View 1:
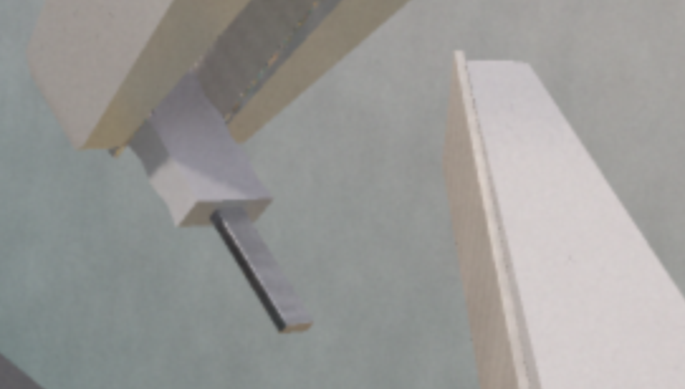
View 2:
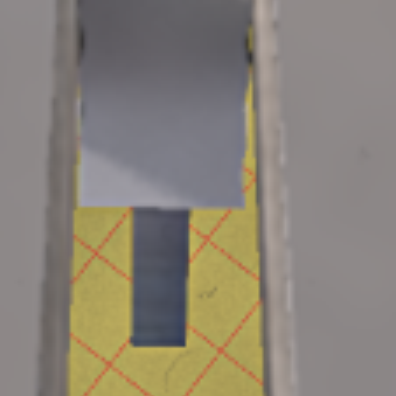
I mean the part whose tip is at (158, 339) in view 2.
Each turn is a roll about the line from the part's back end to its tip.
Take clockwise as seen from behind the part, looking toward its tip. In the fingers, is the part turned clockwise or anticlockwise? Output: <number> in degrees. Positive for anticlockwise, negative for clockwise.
0
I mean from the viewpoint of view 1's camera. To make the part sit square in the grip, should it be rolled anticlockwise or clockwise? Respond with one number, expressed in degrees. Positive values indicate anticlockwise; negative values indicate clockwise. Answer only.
0
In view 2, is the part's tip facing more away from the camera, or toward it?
away
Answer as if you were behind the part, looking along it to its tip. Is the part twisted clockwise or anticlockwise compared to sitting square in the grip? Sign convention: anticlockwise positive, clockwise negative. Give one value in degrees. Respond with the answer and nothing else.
0
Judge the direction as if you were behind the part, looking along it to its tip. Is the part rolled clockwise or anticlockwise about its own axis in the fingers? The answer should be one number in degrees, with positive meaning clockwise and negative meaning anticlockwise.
0
